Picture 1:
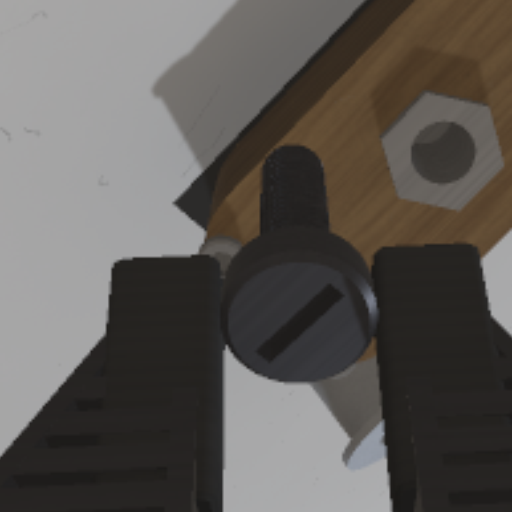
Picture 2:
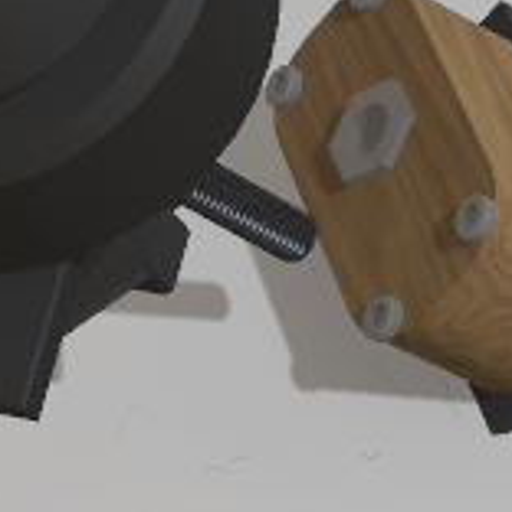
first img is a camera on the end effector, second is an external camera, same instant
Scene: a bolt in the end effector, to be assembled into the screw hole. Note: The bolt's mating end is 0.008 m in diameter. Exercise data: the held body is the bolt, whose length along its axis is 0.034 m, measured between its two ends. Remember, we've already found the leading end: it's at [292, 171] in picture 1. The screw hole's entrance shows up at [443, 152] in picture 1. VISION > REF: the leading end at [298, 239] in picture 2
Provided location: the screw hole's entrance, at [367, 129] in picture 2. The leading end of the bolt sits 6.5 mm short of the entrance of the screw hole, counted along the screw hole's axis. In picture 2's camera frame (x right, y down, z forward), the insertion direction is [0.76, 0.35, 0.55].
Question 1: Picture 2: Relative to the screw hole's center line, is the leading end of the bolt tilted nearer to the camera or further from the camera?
further
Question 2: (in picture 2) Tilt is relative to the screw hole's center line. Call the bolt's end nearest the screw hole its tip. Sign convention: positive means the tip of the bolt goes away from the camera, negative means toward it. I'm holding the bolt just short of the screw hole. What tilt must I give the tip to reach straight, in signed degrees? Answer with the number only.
-8
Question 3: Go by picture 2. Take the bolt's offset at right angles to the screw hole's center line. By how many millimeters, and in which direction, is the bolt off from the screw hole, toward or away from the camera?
6.3 mm toward the camera
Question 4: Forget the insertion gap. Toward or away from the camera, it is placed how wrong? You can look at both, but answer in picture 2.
Too much toward the camera
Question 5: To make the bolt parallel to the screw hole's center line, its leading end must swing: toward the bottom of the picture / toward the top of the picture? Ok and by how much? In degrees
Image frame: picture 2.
up, 3°
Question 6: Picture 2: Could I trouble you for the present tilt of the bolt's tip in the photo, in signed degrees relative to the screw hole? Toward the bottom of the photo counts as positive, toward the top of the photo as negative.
+3°
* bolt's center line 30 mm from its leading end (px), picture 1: [298, 301]
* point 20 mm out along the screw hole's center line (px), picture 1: [470, 202]
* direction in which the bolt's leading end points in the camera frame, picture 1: [-0.04, -0.42, 0.91]
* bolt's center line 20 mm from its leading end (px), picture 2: [208, 188]
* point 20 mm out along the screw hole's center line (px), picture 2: [266, 78]
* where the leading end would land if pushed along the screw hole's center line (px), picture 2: [331, 255]
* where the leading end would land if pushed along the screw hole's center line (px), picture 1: [291, 156]
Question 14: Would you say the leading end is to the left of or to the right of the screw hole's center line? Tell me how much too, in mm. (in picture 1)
left, 19.3 mm
